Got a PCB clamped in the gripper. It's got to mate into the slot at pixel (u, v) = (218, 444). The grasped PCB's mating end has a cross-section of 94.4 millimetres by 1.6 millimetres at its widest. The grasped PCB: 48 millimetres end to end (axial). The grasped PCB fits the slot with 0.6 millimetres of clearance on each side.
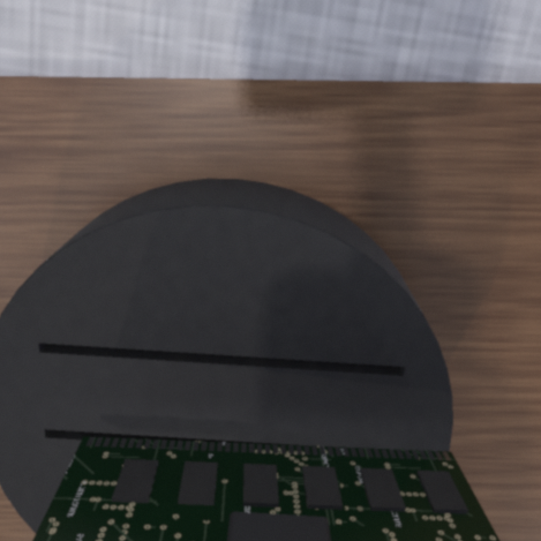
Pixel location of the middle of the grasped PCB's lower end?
(270, 446)
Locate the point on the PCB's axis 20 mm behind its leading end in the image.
(272, 499)
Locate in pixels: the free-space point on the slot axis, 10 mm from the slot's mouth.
(215, 468)
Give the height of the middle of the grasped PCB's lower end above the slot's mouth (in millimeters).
9.8 mm
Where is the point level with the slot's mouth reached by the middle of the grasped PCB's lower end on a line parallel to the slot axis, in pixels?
(270, 423)
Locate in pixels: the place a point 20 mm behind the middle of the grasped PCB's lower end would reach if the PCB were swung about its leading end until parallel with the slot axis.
(269, 503)
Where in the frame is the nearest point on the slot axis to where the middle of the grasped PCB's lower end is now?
(215, 468)
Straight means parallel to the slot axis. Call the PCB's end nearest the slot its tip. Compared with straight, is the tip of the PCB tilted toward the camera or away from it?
The tip is tilted 2.9° away from the camera.
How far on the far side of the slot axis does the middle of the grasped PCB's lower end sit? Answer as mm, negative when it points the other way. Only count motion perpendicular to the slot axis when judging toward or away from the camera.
-8.0
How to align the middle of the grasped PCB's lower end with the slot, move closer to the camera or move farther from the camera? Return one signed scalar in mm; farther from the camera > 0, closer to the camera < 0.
8.0
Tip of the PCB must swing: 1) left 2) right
2
